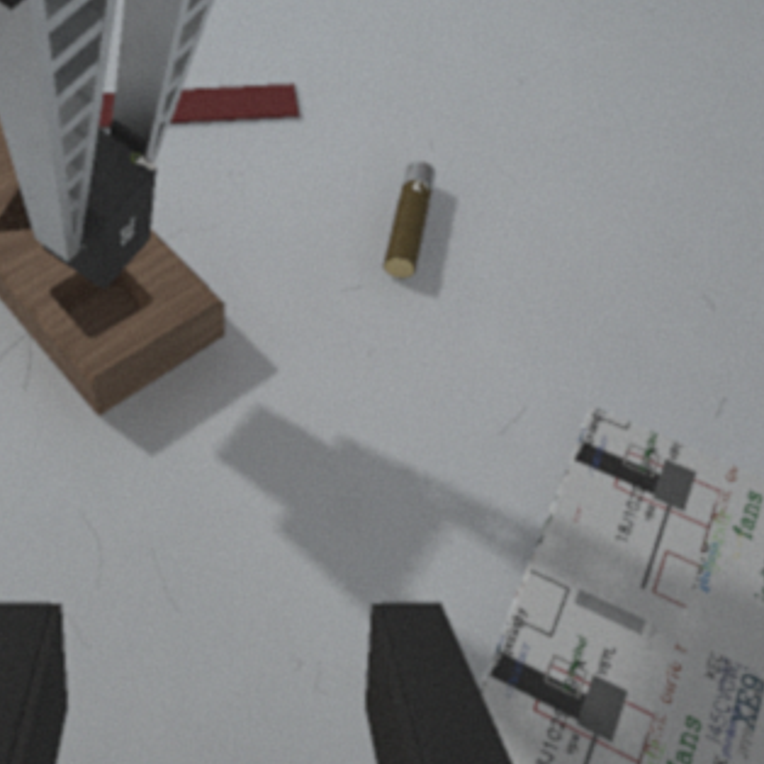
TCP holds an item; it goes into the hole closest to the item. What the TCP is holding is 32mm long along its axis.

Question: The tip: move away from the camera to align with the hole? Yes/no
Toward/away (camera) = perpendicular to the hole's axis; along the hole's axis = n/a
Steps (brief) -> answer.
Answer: Tip at [97, 243], hole at [100, 295]
Gap along the axis ≈ 28.1 mm
Pushed straight in, it lands at [106, 305]
Its miss has a component of 10.7 px towards the camera
Scale that way ≈ 2.68 px/mm
Offset = 10.7 / 2.68 = 4.0 mm
Answer: yes

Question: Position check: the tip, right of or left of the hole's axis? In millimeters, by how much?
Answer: 1.1 mm right

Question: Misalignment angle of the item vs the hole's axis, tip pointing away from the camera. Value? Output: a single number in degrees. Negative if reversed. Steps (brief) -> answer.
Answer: Tip at [97, 243]
30 mm back along its center line: [98, 175]
If it were straight, that would be at [85, 164]
The difference has a component of 11.8 px towards the camera
At about 2.93 px/mm, that's 11.8 / 2.93 = 4.0 mm
Its back end leans asin(4.0 / 30) = 8° that way, so its tip points away from the camera
Answer: +8

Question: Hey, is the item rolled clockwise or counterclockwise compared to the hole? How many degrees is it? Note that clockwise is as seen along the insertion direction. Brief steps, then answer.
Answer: Across its tip, its midline runs from [66, 222] to [128, 264]
Matched to the hole, that would run from [74, 216] to [119, 271]
So it's rolled about 18° counterclockwise
Answer: 18° counterclockwise

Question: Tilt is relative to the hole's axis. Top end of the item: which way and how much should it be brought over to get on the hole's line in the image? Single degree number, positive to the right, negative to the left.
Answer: -5°

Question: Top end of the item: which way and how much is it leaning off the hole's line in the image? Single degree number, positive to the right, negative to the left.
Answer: 5°

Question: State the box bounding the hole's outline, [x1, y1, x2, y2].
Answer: [46, 252, 156, 341]

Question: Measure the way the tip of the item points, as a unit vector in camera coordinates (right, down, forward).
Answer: [-0.11, 0.45, 0.89]
